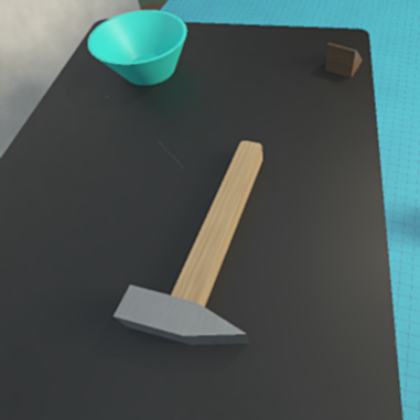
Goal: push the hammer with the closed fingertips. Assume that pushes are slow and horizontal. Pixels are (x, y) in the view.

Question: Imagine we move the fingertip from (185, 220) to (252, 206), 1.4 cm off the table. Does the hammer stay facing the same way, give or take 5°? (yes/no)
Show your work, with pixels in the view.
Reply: In the view, it goes mostly right.
The center of mass is at (180, 306).
The push's line passes above the center of mass.
Pushing right, above the center of mass, turns it clockwise.
Answer: no
